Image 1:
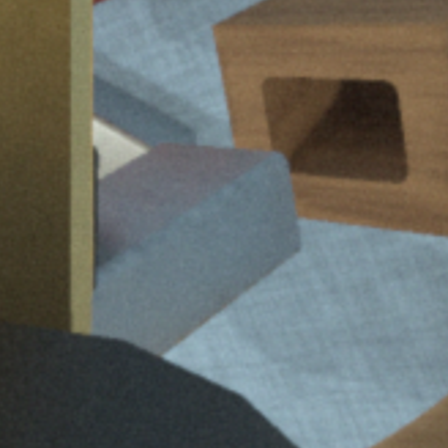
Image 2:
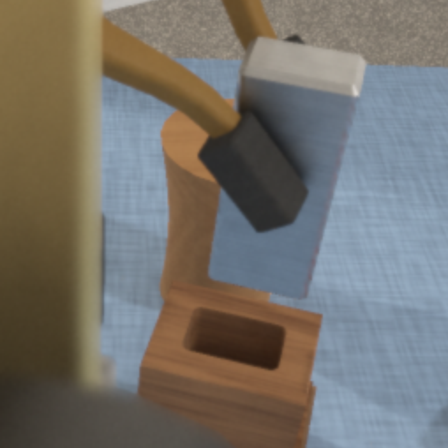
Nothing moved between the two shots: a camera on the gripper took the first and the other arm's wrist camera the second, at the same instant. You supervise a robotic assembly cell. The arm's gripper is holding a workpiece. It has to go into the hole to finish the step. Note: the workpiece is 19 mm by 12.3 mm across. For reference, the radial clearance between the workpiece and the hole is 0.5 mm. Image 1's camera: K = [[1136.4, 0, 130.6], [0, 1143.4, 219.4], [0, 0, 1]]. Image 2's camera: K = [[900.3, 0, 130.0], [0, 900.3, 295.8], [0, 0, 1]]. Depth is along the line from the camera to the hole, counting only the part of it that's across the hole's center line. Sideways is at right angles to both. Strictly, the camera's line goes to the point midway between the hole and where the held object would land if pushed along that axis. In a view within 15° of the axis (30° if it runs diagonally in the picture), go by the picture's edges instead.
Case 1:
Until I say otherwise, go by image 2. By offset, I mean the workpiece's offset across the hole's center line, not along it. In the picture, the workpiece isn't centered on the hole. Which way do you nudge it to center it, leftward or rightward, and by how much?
Leftward, 2.6 mm

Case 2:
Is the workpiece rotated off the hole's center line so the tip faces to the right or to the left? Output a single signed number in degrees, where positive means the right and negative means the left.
0

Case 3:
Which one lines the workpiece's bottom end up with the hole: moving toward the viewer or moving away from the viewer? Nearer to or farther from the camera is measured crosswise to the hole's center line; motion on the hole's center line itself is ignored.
toward

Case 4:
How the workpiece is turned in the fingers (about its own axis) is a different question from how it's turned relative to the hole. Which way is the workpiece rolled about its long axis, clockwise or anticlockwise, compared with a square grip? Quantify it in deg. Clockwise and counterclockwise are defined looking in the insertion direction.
anticlockwise, 10 degrees
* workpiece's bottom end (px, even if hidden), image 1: (233, 192)
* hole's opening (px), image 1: (332, 129)
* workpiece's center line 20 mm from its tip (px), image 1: (119, 267)
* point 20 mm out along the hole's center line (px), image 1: (236, 192)
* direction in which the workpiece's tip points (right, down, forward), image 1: [0.66, -0.41, 0.63]
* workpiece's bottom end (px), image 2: (260, 273)
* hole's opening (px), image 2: (234, 337)
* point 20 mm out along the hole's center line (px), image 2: (248, 264)
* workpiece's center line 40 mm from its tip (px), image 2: (298, 89)
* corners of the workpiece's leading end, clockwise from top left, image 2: (224, 247), (307, 266), (300, 299), (213, 280)
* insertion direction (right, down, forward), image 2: [-0.05, 0.72, 0.69]
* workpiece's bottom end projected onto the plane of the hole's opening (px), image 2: (248, 336)
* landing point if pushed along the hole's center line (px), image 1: (316, 137)
